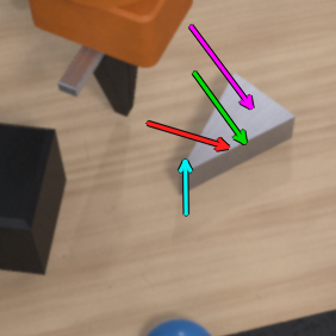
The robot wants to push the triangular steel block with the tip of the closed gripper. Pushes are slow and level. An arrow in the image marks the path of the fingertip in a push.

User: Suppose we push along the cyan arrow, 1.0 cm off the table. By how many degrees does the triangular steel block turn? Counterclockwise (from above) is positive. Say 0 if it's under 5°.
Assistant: -24
